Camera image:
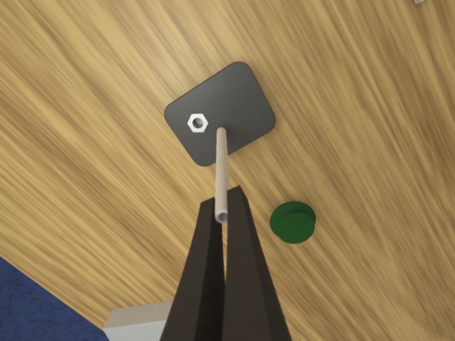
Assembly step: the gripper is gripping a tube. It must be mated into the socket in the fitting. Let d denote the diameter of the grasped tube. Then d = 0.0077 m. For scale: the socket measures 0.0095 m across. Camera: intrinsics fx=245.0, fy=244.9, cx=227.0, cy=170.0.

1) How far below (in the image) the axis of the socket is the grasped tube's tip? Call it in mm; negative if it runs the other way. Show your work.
Tip at [221, 131], socket at [197, 123]
Gap along the axis ≈ 9.4 mm
Pushed straight in, it lands at [221, 129]
Its miss has a component of 5.9 px toward the bottom of the picture
Scale that way ≈ 1.13 px/mm
Offset = 5.9 / 1.13 = 5.2 mm
Final answer: 5.2

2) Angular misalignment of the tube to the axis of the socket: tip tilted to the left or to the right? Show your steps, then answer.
Tip at [221, 131]
50 mm back along its center line: [222, 156]
If it were straight, that would be at [218, 150]
The difference has a component of 3.3 px to the right
At about 1.51 px/mm, that's 3.3 / 1.51 = 2.2 mm
Its tail end leans asin(2.2 / 50) = 3° that way, so its tip points to the left
Final answer: left

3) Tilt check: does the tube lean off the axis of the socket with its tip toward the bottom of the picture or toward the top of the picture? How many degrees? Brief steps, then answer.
Tip at [221, 131]
50 mm back along its center line: [222, 156]
If it were straight, that would be at [218, 150]
The difference has a component of 6.3 px toward the bottom of the picture
At about 1.43 px/mm, that's 6.3 / 1.43 = 4.4 mm
Its tail end leans asin(4.4 / 50) = 5° that way, so its tip points toward the top of the picture
Final answer: 5° up

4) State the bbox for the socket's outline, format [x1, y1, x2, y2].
[192, 117, 203, 128]

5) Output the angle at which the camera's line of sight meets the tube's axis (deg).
19

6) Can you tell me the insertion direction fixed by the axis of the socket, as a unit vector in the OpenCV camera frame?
[0.01, -0.39, 0.92]

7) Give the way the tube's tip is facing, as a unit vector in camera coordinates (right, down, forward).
[-0.03, -0.47, 0.88]

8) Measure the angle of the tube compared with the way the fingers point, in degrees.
1

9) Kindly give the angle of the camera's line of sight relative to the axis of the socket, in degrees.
14
